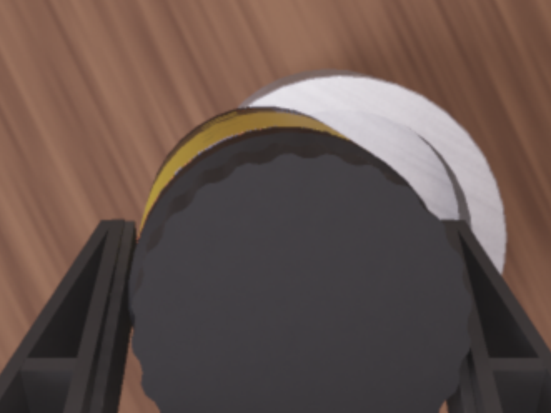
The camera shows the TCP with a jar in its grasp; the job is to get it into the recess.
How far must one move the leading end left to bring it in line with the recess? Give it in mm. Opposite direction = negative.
-15

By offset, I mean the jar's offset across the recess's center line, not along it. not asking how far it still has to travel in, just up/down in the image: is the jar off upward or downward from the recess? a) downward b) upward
b

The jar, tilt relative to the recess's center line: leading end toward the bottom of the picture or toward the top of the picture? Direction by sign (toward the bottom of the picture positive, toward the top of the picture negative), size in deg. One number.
-0.6

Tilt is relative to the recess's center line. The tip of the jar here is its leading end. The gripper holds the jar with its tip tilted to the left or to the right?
The tip is tilted to the left.
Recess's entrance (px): (341, 240)
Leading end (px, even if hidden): (262, 219)
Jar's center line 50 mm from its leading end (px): (289, 288)
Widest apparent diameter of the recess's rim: 261 px
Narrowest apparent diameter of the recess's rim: 257 px
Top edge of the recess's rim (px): (342, 109)
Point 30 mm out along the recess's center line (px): (352, 275)
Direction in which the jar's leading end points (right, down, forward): [-0.09, -0.06, 0.99]
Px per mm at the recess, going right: 5.2

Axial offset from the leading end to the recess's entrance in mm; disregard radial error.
Can't tell exactly when looking along the axis: about 6 to 27 mm. A look from the side would settle it.
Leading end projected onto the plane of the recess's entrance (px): (263, 209)
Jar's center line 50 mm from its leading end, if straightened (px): (254, 284)
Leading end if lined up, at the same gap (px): (345, 252)
